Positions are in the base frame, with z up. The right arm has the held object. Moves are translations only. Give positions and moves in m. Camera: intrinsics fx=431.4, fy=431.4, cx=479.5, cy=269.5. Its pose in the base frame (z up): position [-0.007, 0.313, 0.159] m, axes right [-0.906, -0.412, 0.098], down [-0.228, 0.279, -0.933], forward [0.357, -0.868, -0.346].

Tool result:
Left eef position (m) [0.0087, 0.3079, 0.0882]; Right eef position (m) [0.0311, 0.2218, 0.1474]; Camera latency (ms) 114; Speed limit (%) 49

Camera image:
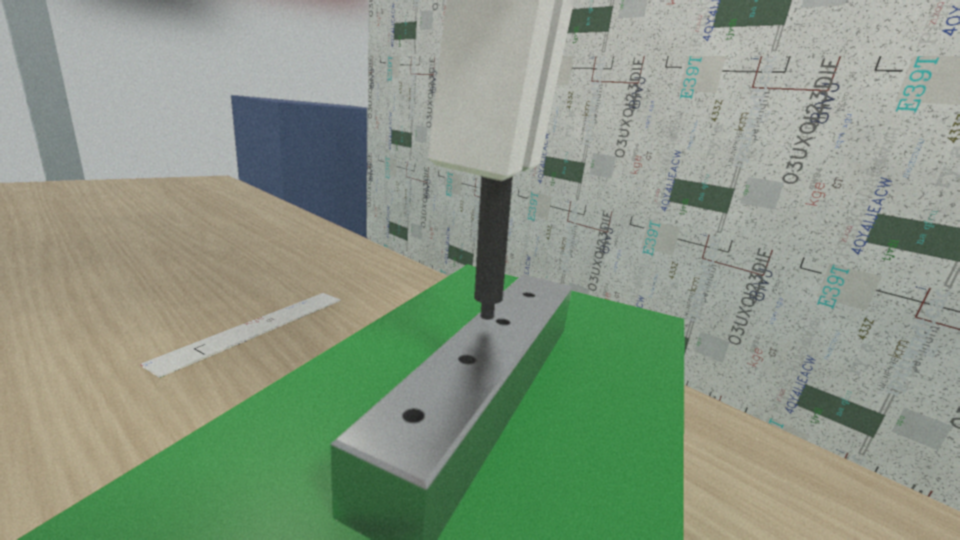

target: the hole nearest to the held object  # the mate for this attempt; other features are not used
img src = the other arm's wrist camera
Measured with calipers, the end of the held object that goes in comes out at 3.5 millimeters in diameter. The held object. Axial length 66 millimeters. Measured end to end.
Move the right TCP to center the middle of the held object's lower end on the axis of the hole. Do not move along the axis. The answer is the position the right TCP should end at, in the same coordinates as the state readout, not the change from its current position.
[0.0284, 0.2168, 0.1474]
